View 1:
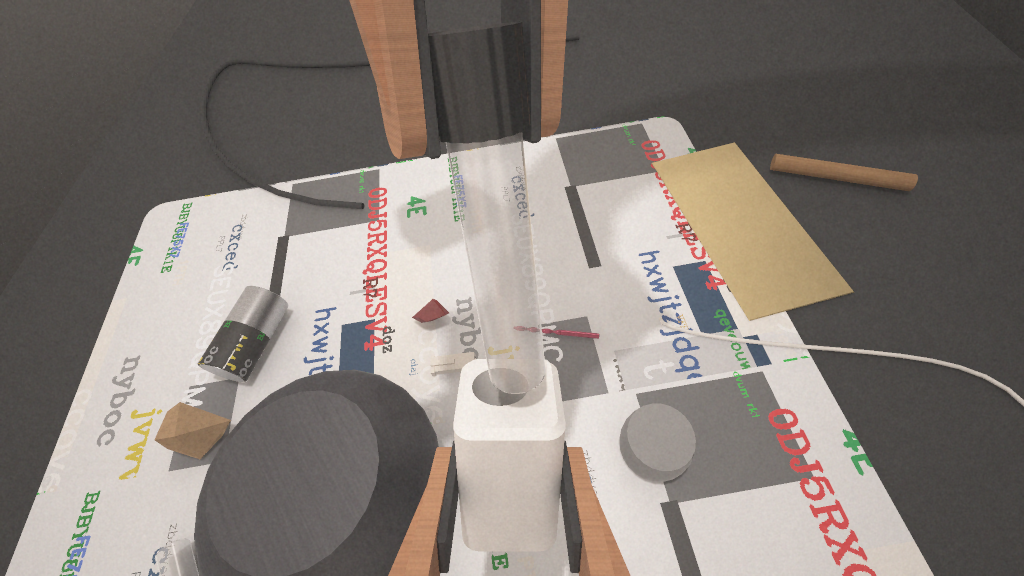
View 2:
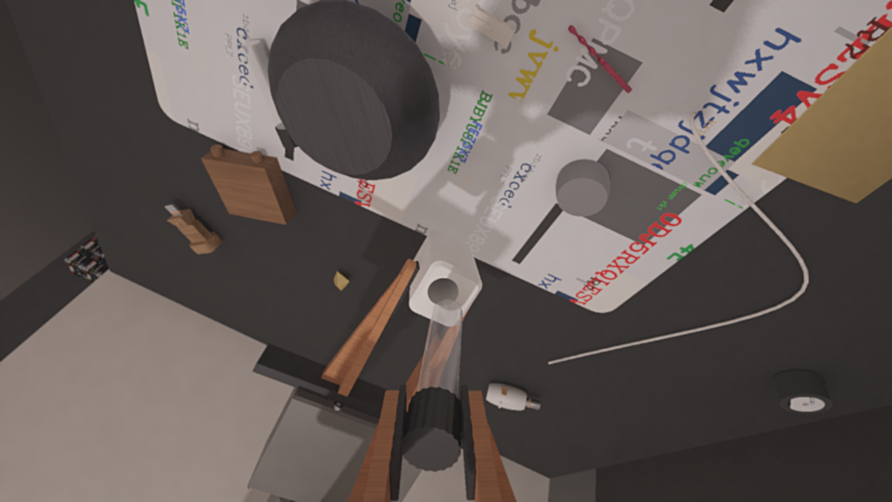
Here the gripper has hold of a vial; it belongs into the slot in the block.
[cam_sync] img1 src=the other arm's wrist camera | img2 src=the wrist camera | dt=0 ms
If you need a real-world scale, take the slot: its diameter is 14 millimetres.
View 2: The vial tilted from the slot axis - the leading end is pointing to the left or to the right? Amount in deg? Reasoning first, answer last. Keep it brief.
Leading end at [447, 311]
50 mm back along its center line: [437, 394]
If it were straight, that would be at [458, 394]
The difference has a component of 20.6 px to the left
At about 3.19 px/mm, that's 20.6 / 3.19 = 6.5 mm
Its rear end leans asin(6.5 / 50) = 7° that way, so its leading end points to the right
=> 7° right
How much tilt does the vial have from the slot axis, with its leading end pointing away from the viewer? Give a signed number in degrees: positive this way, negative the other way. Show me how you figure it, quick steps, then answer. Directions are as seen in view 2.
If it were straight, the vial would be seen about 31° from end-on
It's seen about 31° from end-on
Its rear end leans 31 - 31 = 0°
=> 0
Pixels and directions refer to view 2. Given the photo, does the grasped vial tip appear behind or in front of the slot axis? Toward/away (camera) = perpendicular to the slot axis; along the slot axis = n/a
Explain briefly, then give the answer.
View 2: leading end at [447, 311], slot at [443, 291]
View 1: leading end at [517, 375], slot at [500, 385]
Let g be the gap along the axis, d the offset away from view 2's camera, and s the offset to the right in view 2
s ≈ 1.0 mm
In view 2 it looks 8.5 mm out along the axis: 0.48 g + 0.88 d - 0.01 s = 8.5
In view 1 it looks 2.3 mm out along the axis: 0.75 g - 0.55 d + 0.36 s = 2.3
Solving: g = 6.9 mm, d = 5.9 mm
=> behind
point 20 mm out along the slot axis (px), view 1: [499, 317]
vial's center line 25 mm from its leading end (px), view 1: [504, 284]
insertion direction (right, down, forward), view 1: [0.00, 0.88, 0.47]
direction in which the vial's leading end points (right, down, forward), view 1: [0.12, 0.84, 0.52]
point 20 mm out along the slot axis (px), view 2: [445, 316]
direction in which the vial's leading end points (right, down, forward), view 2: [0.07, -0.37, 0.93]
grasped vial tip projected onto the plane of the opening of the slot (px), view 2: [446, 303]
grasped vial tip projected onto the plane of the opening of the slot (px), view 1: [517, 397]
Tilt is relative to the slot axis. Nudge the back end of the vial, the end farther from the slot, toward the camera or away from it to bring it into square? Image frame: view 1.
Away from it
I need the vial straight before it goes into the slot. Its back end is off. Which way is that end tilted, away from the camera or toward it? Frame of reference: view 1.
Toward the camera.
